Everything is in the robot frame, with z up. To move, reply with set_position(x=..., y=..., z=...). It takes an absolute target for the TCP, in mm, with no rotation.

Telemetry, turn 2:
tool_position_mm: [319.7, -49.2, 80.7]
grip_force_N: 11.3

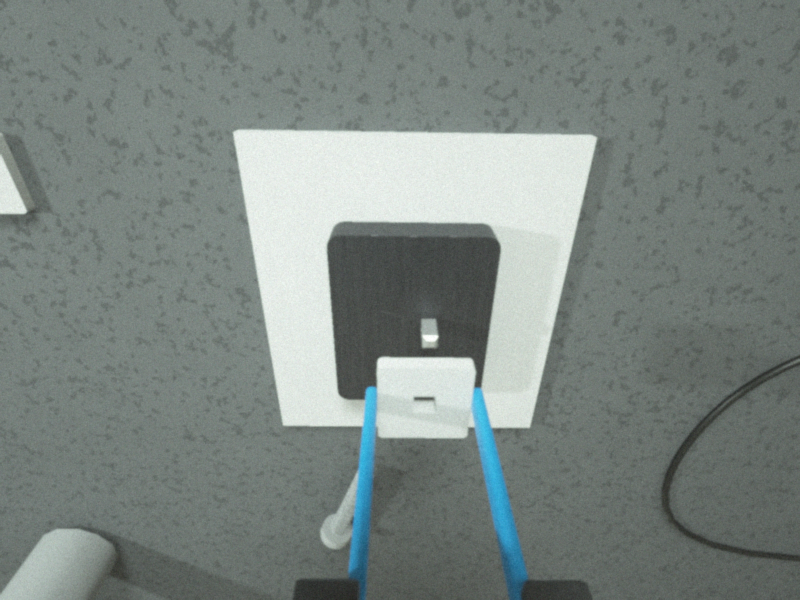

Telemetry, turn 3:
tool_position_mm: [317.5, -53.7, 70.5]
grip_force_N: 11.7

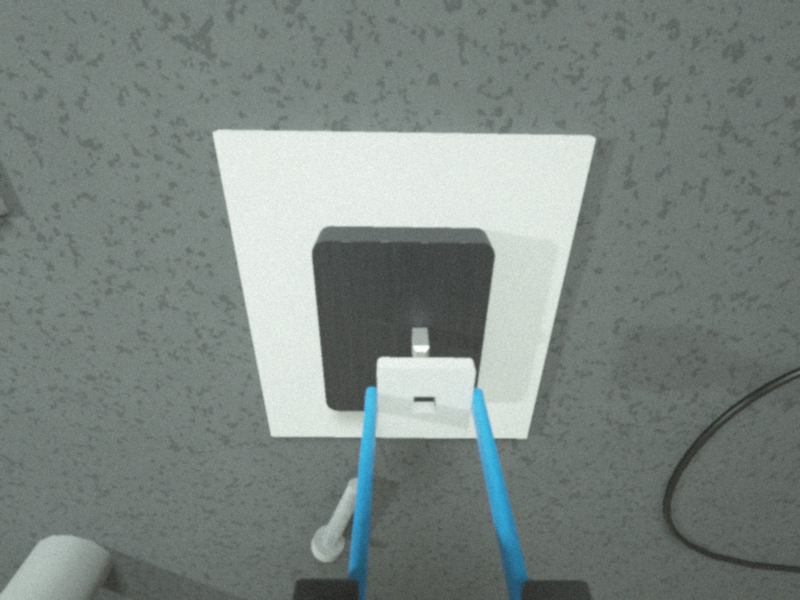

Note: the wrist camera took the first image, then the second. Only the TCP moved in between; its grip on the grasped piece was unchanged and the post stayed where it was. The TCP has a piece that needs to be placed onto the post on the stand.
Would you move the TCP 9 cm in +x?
set_position(x=407.5, y=-53.7, z=70.5)
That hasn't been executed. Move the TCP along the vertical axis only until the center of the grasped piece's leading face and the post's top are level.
set_position(x=317.5, y=-53.7, z=45.5)
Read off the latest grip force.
11.7 N
